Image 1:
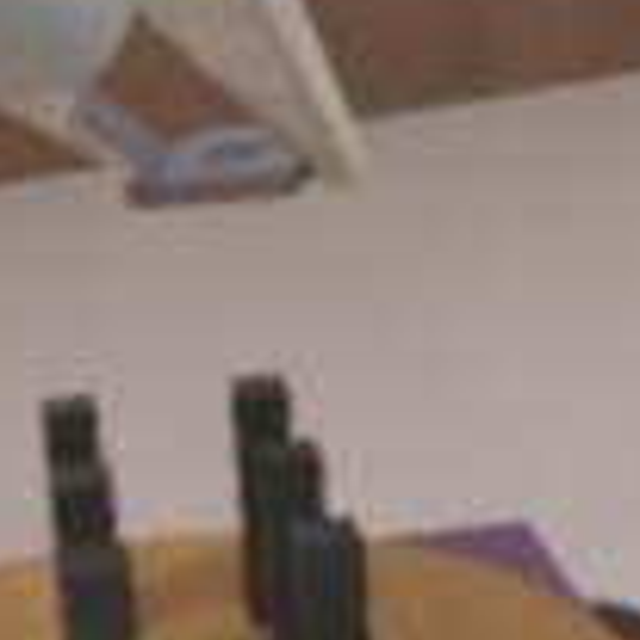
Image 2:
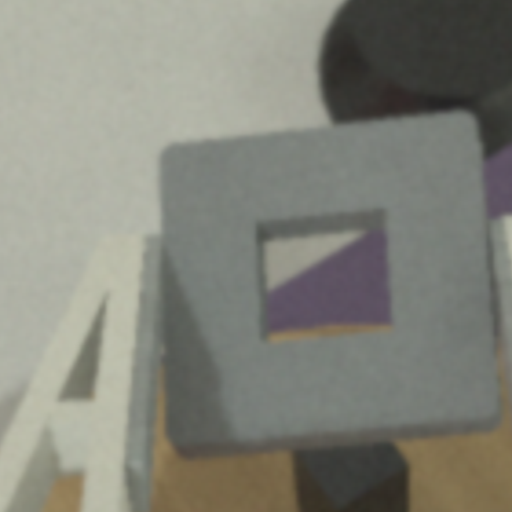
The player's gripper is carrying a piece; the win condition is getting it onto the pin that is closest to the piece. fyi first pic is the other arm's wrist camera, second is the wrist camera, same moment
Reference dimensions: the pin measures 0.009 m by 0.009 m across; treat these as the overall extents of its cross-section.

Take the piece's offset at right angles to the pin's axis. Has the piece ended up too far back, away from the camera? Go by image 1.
Yes
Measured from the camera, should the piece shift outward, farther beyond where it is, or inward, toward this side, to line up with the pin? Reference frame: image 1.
Inward
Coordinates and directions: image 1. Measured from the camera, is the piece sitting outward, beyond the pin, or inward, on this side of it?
Outward
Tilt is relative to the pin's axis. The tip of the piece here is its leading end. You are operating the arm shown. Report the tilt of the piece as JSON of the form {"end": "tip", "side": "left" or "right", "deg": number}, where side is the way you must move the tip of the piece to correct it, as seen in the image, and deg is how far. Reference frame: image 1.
{"end": "tip", "side": "left", "deg": 7.8}
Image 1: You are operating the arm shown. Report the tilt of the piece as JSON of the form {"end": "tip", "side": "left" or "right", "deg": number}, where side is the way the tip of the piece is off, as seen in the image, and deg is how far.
{"end": "tip", "side": "right", "deg": 7.8}
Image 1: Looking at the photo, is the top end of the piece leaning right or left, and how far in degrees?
Left, 7.8°
